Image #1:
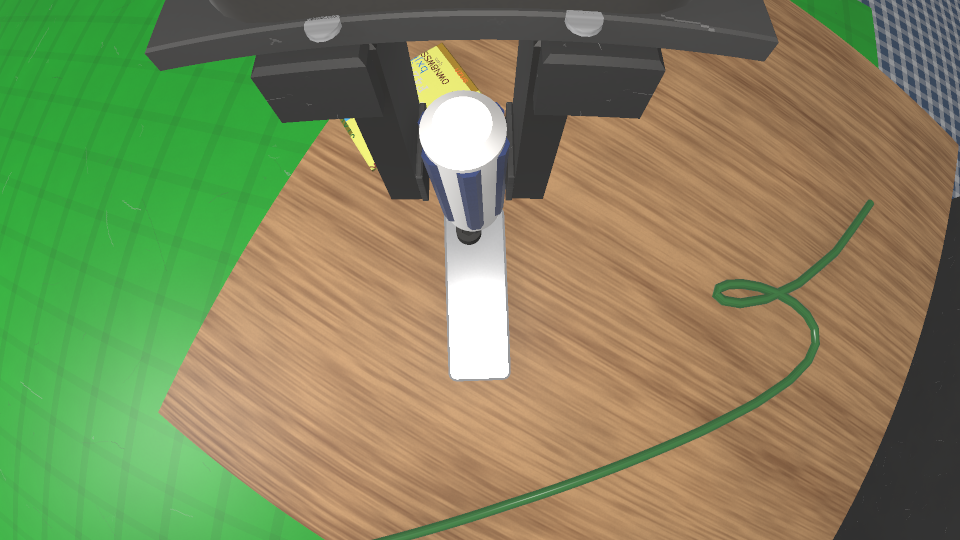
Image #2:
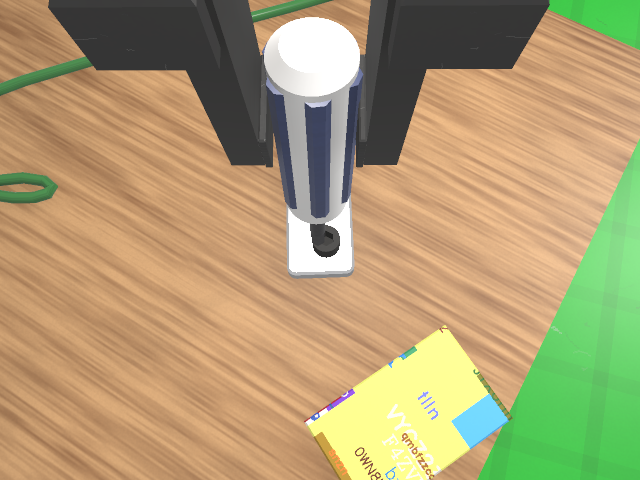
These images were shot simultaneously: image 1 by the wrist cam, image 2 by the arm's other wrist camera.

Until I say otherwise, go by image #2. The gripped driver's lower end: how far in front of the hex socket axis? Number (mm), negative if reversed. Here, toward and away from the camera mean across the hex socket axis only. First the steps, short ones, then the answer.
Image #2: tip at x=318, y=239, hex socket at x=325, y=238
Image #1: tip at x=475, y=227, hex socket at x=468, y=228
Let g be the gap along the axis, d the offset away from image #2's camera, and s the offset to the right in image #2
s ≈ -2.9 mm
In image #2 it looks -0.3 mm out along the axis: 0.33 g + 0.94 d + 0.02 s = -0.3
In image #1 it looks 0.2 mm out along the axis: 0.22 g - 0.97 d + 0.05 s = 0.2
Solving: g = 0.2 mm, d = -0.3 mm
Answer: 0.3

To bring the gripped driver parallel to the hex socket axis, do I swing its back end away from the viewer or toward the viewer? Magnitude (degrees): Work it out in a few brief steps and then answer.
Tip at x=318, y=239
50 mm back along its center line: x=315, y=177
If it were straight, that would be at x=313, y=180
The difference has a component of 3.0 px away from the viewer
At about 3.27 px/mm, that's 3.0 / 3.27 = 0.9 mm
Its back end leans asin(0.9 / 50) = 1° that way, so its tip points toward the viewer
Answer: toward, 1°

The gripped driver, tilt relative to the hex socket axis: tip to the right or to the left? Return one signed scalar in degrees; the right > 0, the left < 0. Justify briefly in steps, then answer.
Tip at x=318, y=239
50 mm back along its center line: x=315, y=177
If it were straight, that would be at x=313, y=180
The difference has a component of 3.1 px to the right
At about 3.6 px/mm, that's 3.1 / 3.6 = 0.9 mm
Its back end leans asin(0.9 / 50) = 1° that way, so its tip points to the left
Answer: -1

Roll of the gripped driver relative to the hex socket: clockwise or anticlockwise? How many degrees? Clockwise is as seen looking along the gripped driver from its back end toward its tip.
clockwise, 2°
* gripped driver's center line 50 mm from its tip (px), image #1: x=471, y=194
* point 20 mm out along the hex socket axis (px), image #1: x=467, y=216
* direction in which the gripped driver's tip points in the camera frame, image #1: [0.02, 0.12, 0.99]
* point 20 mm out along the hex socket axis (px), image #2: x=325, y=218
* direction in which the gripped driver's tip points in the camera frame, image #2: [-0.01, 0.34, 0.94]
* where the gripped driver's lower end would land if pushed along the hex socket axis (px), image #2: x=318, y=239
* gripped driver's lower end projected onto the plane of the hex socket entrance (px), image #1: x=475, y=227
